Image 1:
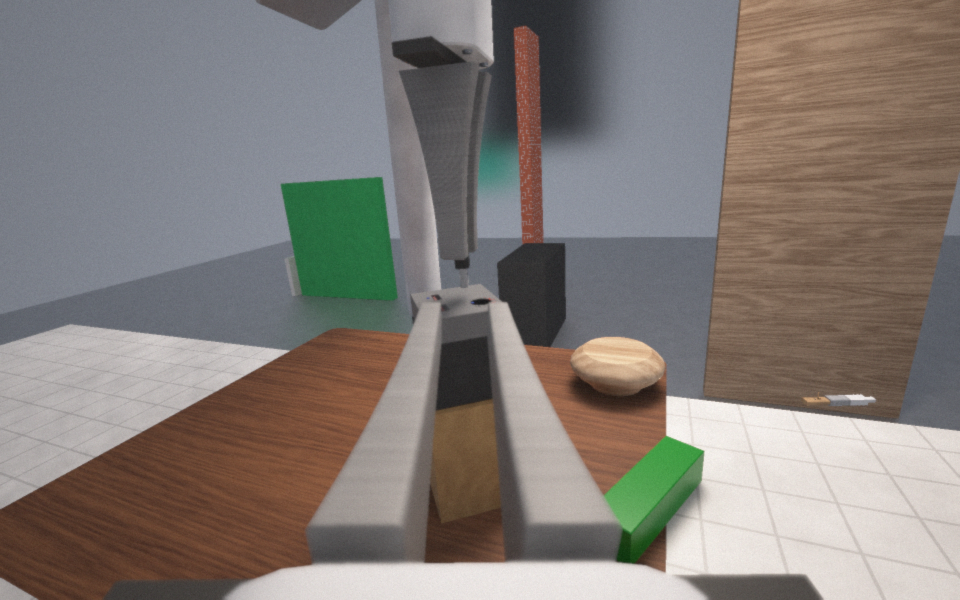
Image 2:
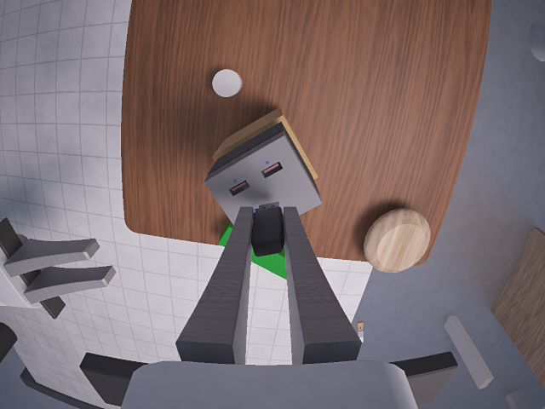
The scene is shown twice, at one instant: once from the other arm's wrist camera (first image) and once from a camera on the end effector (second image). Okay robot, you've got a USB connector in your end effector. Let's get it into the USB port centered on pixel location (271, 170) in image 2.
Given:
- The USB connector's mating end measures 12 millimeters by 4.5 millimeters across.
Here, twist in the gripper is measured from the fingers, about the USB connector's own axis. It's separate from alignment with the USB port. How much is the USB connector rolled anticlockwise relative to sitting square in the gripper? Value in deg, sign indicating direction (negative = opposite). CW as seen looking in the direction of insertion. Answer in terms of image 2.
13
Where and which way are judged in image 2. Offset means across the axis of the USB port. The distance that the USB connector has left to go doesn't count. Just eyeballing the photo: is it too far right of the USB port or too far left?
It's too far left.
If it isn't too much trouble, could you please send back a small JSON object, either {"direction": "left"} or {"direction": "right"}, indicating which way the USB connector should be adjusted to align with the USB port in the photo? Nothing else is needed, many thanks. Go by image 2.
{"direction": "right"}
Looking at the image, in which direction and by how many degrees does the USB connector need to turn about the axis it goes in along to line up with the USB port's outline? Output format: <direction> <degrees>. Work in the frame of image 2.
counterclockwise 17
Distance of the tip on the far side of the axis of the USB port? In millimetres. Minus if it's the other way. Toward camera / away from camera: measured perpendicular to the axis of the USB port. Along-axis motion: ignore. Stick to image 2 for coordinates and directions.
19.9
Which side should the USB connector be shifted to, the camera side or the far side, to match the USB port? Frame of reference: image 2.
The camera side, 19.9 mm.
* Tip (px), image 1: [464, 285]
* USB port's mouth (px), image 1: [436, 297]
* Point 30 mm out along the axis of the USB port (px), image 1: [431, 250]
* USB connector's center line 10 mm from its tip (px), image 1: [463, 269]
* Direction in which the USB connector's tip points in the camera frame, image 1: [0.10, 0.95, 0.31]
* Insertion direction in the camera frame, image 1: [0.07, 0.95, 0.30]
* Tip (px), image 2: [269, 206]
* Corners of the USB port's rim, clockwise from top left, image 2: [260, 171], [279, 161], [283, 168], [265, 178]
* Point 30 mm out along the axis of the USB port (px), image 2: [272, 187]
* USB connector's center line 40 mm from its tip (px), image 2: [267, 239]
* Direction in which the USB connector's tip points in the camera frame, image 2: [0.02, -0.38, 0.93]
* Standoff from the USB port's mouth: 8.4 mm
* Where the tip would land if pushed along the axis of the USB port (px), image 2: [269, 201]
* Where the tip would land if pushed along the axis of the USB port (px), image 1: [466, 298]
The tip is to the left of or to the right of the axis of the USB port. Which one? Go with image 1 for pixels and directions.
Right
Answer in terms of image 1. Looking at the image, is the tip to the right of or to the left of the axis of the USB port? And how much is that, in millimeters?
Right, 18.4 mm
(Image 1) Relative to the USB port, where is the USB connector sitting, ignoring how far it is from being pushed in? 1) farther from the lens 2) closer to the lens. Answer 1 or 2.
2
